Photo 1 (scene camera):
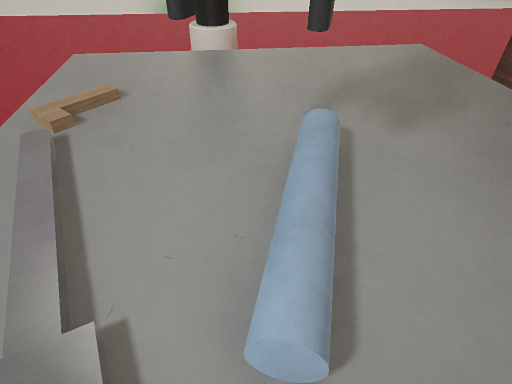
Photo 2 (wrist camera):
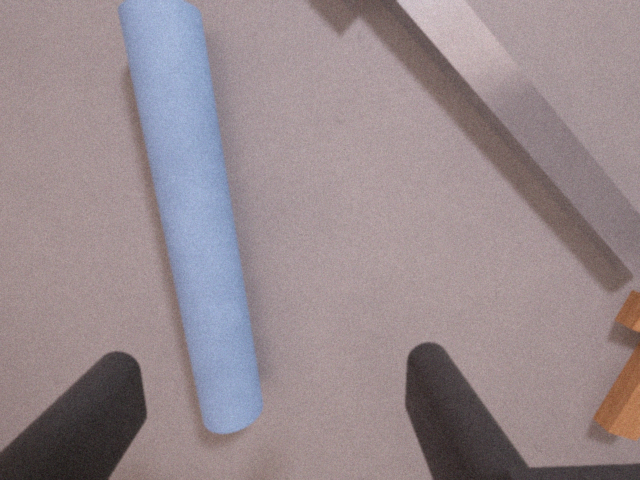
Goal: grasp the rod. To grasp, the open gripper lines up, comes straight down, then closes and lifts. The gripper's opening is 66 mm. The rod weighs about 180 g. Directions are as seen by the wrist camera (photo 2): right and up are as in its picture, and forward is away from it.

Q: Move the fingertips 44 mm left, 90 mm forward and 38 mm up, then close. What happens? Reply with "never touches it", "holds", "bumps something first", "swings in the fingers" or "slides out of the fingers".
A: holds
